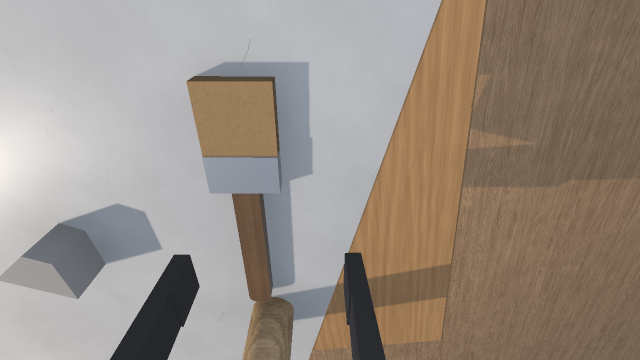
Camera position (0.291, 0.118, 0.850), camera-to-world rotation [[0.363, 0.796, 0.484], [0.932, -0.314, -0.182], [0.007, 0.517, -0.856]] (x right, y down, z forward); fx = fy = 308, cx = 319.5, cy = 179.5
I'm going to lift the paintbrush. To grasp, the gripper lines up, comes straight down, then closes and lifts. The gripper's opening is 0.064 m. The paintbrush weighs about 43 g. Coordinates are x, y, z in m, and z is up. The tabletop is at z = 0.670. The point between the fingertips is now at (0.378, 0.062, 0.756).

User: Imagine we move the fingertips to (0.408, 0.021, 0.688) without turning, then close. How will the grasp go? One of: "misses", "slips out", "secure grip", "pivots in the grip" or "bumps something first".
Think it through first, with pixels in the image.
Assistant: Open fingertips: (202, 237) and (294, 236)
Their height above the table: 0.018 m
Way in: clear.
Between the pads: nothing. They close 0.006 m short of it.
Answer: misses

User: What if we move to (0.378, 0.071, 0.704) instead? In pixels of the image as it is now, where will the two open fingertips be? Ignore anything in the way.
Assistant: (240, 194) and (353, 193)

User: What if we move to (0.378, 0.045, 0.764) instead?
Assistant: (156, 294) and (308, 292)

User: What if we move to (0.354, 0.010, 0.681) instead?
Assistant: (144, 175) and (245, 174)

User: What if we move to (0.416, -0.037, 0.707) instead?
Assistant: (127, 288) and (221, 287)
